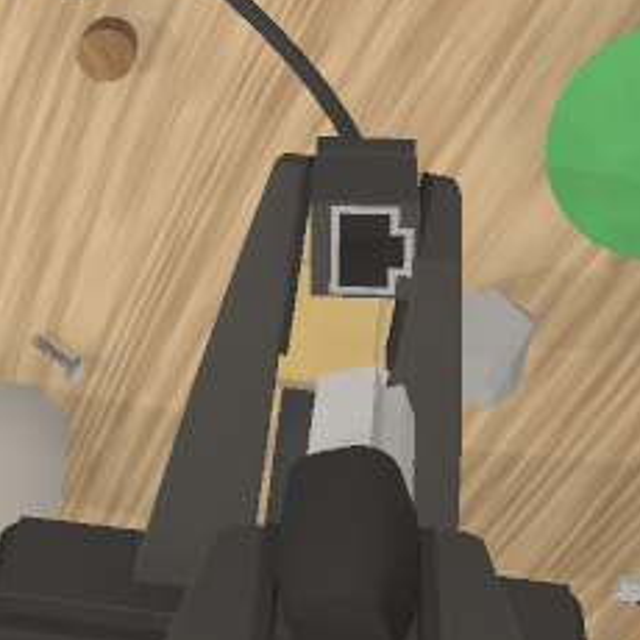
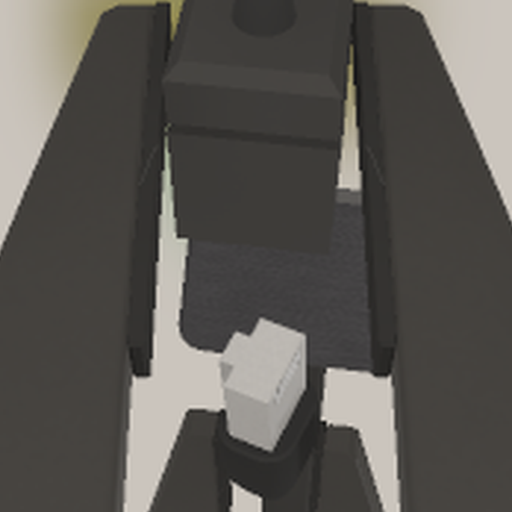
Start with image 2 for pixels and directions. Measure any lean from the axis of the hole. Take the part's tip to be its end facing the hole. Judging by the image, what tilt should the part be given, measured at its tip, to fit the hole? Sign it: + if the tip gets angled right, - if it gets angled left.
2°

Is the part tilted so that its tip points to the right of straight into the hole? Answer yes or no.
no

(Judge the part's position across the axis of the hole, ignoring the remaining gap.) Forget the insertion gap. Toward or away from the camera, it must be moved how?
Toward the camera

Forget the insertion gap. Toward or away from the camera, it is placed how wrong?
Too far away from the camera

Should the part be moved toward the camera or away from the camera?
toward the camera
